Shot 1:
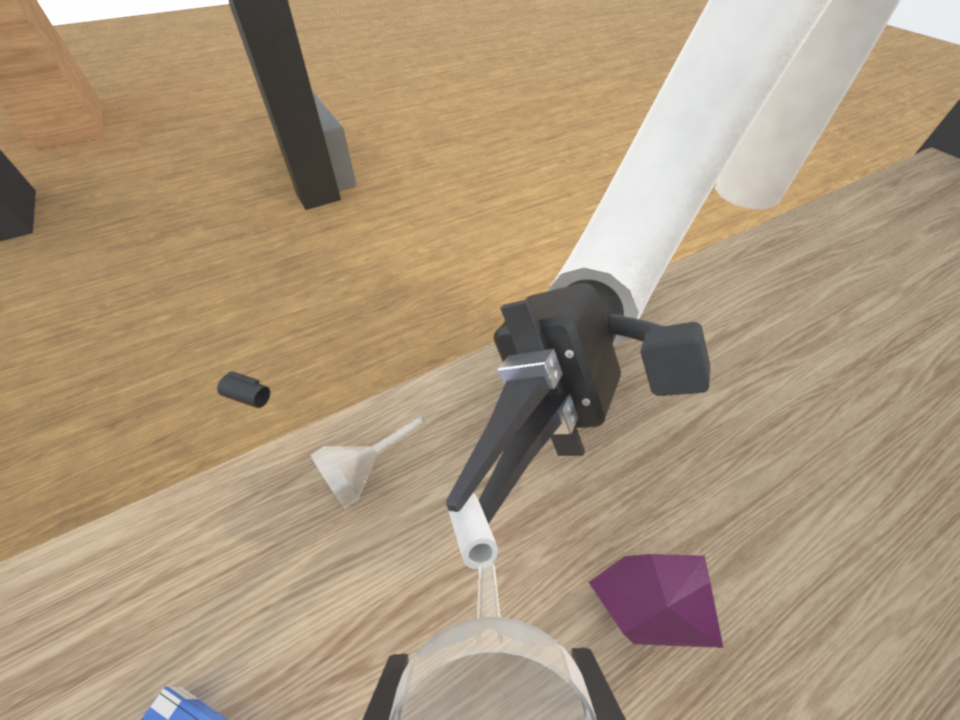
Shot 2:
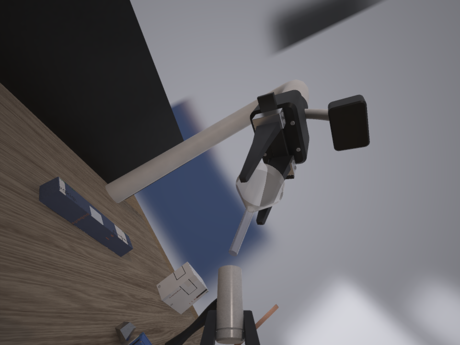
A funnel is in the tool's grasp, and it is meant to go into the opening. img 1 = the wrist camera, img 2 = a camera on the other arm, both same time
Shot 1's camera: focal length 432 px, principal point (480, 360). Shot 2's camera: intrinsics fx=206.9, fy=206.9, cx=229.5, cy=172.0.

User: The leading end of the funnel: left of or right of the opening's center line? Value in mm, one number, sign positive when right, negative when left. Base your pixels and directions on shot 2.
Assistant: 2
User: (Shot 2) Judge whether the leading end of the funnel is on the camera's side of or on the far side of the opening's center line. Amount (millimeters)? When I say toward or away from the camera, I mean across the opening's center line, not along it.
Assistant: 1 mm to the camera's side
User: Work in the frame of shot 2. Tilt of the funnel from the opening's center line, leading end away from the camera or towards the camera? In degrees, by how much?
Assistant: 7° towards
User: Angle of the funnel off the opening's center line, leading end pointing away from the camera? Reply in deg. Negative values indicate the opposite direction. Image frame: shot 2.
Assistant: -7
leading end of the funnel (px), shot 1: (487, 568)
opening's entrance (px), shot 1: (480, 553)
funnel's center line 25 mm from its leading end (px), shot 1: (488, 608)
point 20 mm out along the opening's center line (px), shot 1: (494, 594)
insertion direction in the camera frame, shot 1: [-0.24, -0.27, 0.93]
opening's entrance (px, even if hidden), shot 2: (230, 270)
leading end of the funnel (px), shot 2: (232, 253)
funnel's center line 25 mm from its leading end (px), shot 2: (244, 223)
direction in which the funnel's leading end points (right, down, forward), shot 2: [-0.35, 0.56, -0.75]
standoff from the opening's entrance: 10 mm
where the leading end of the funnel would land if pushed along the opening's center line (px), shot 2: (232, 269)
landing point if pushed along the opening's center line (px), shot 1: (480, 549)
